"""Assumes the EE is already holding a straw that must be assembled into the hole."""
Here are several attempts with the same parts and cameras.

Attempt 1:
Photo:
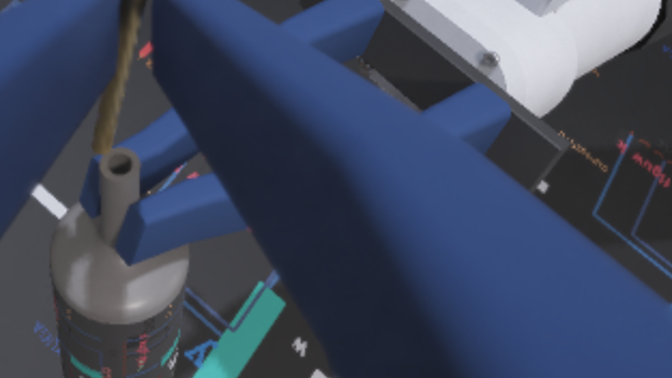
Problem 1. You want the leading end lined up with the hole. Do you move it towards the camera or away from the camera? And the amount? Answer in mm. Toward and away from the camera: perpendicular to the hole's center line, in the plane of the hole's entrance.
towards, 4.6 mm
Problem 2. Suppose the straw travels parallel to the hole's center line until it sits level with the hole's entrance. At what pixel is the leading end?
(101, 146)
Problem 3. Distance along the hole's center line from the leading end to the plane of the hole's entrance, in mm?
0.5 mm

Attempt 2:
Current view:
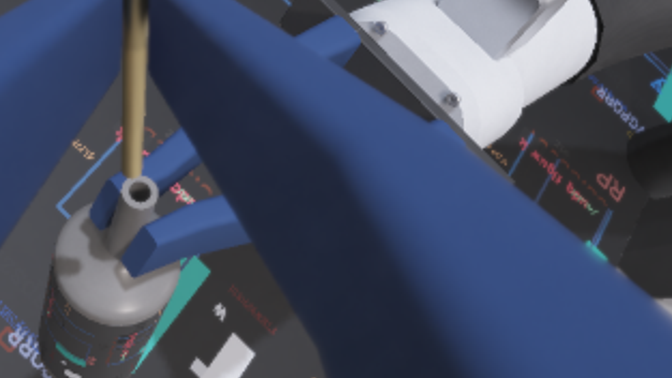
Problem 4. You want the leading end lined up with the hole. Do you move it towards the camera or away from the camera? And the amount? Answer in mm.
away, 6.7 mm
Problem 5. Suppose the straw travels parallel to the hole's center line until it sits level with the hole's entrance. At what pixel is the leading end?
(118, 211)
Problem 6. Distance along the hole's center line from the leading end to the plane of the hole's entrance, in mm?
20.9 mm

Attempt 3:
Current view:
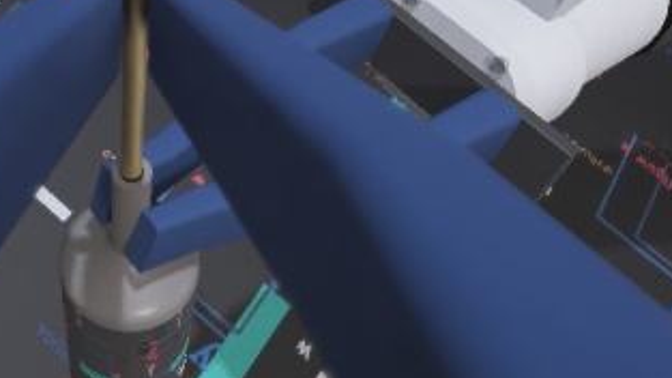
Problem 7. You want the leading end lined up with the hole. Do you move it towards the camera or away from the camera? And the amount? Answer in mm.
0.0 mm
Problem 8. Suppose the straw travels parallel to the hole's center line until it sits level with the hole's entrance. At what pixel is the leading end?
(131, 171)
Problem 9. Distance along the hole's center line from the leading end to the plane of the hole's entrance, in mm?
0.8 mm

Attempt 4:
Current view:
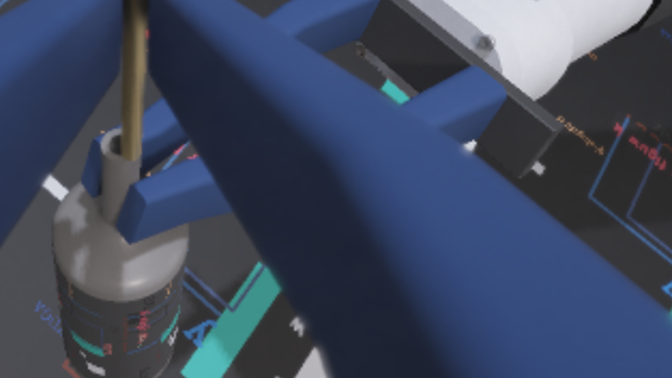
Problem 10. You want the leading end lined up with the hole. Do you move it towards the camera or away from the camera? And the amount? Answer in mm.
away, 2.0 mm
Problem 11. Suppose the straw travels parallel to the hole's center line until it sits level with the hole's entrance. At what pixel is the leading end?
(131, 152)
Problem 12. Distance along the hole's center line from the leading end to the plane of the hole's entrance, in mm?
0.3 mm

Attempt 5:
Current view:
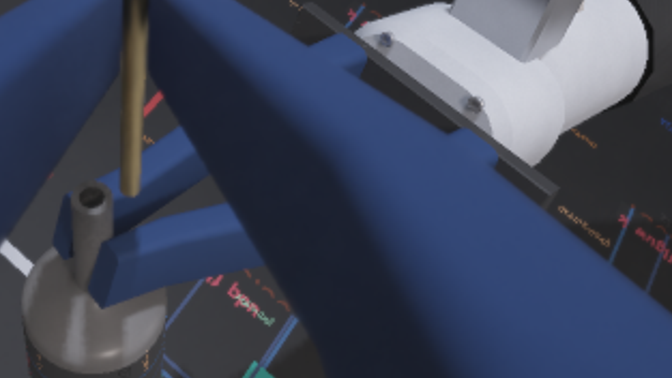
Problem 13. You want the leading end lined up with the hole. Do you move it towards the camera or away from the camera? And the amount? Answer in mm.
towards, 1.9 mm
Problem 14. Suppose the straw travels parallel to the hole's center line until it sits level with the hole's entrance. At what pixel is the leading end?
(129, 189)
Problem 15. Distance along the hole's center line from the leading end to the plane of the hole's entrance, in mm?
0.6 mm

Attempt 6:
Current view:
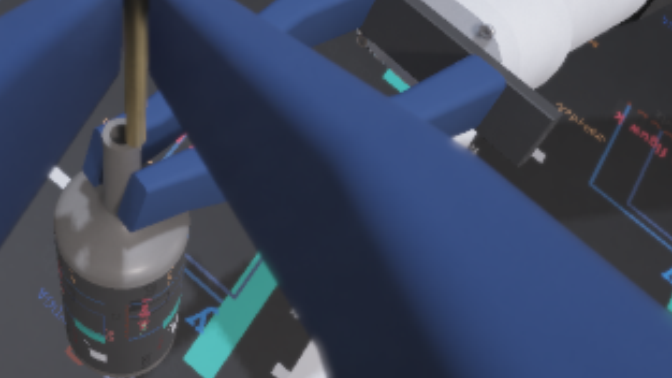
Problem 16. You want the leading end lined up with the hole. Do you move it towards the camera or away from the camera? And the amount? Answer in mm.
away, 1.3 mm
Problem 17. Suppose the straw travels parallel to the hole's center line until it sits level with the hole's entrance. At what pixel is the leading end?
(135, 139)
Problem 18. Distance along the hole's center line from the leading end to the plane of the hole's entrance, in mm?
0.4 mm

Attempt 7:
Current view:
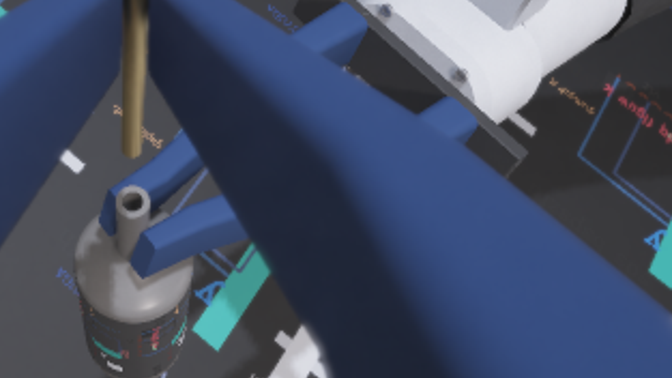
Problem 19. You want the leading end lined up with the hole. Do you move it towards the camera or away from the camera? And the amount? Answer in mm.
away, 4.2 mm
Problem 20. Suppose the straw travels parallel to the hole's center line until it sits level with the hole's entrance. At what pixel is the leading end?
(132, 216)
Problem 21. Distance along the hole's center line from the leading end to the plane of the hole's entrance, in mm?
37.0 mm

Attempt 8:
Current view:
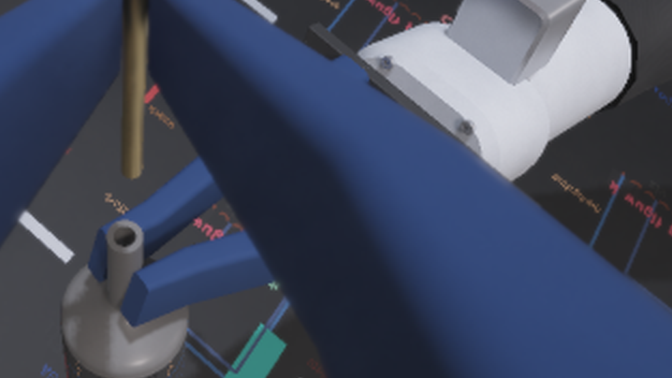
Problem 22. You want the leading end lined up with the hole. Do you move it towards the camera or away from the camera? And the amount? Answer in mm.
away, 0.9 mm
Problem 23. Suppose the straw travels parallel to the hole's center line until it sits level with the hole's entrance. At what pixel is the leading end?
(130, 239)
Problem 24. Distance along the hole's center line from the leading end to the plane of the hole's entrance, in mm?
29.8 mm
